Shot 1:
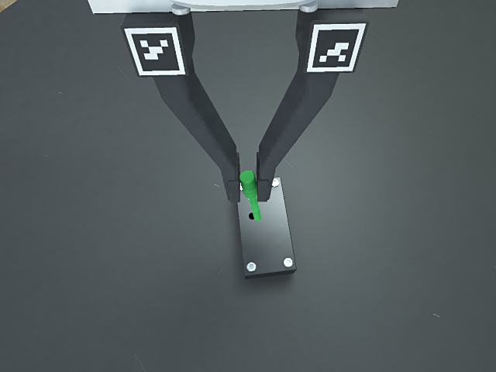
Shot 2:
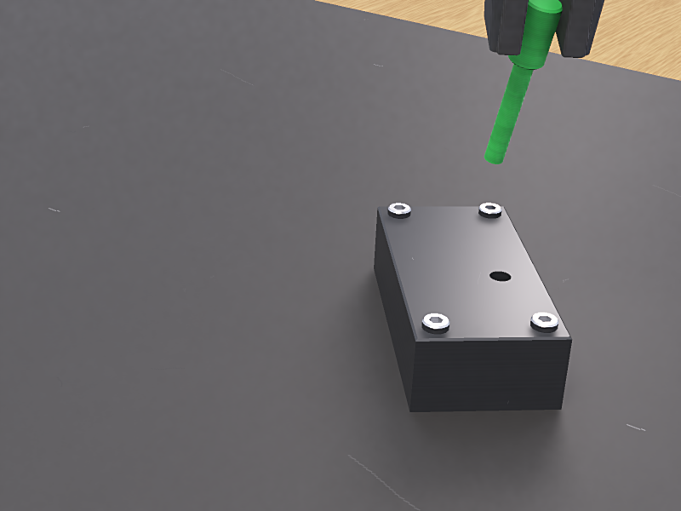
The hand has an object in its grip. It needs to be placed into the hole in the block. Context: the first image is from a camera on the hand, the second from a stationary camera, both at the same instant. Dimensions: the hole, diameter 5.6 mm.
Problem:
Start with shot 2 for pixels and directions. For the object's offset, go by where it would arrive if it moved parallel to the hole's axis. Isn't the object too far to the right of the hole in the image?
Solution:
No
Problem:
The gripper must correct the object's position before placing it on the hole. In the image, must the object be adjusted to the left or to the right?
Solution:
To the right
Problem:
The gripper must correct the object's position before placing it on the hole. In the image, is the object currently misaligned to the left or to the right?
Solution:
To the left
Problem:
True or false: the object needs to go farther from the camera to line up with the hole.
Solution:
False
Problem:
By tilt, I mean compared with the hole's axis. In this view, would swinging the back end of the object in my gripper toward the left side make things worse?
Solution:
No
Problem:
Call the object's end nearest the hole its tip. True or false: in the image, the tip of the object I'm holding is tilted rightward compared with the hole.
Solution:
False
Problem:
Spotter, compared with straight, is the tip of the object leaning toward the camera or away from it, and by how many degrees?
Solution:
Away from the camera, 11°
